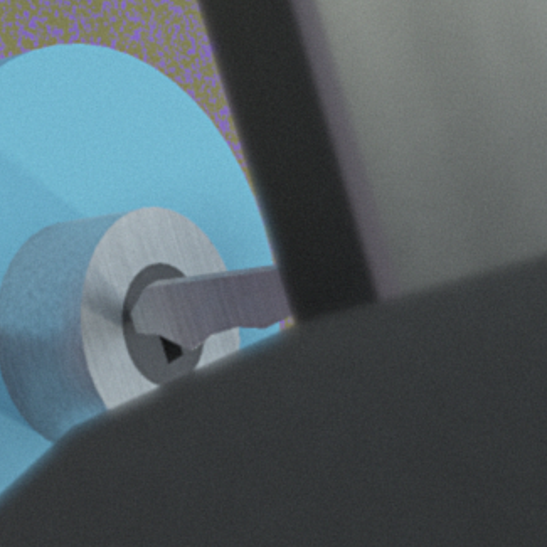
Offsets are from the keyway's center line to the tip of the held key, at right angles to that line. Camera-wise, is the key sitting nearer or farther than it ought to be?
nearer

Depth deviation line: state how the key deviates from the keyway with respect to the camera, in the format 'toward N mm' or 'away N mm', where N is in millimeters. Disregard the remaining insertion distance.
toward 4.9 mm

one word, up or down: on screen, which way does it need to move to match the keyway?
down

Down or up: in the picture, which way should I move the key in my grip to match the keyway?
down
